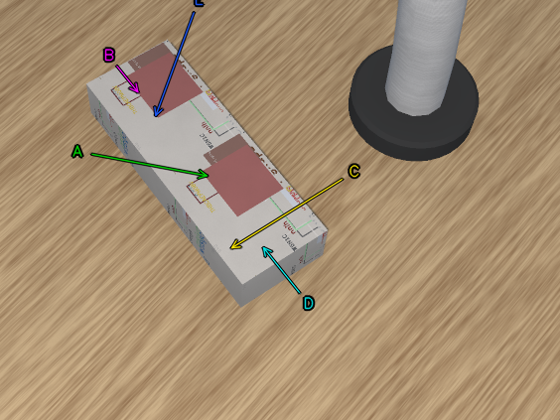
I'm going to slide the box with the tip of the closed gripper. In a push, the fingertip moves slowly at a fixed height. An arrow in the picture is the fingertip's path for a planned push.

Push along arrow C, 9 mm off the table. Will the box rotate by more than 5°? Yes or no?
Yes
